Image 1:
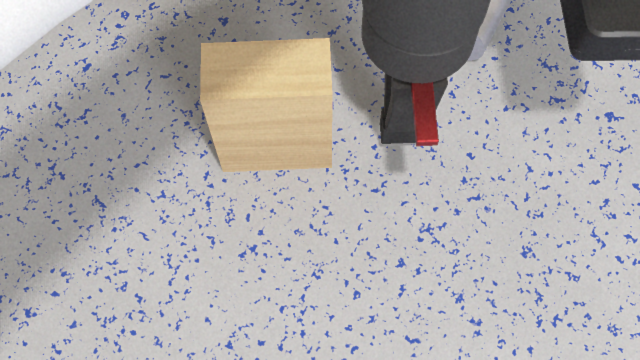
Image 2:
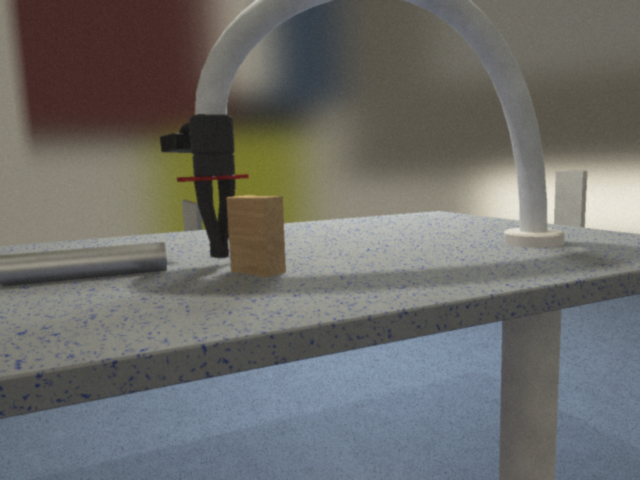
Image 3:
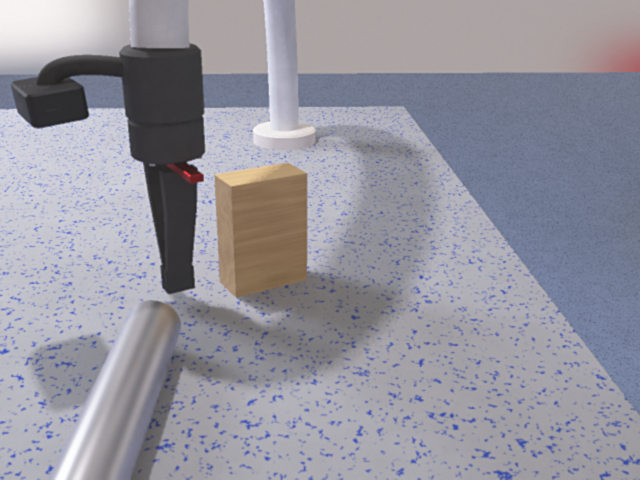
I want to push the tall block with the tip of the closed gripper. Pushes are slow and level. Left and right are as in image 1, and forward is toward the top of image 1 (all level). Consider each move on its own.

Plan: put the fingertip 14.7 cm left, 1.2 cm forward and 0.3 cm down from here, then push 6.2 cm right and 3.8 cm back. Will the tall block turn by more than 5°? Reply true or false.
true

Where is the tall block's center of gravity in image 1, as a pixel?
(271, 110)

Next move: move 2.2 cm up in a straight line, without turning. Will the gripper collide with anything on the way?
No

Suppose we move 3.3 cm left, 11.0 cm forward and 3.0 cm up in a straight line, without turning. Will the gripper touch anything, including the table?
No
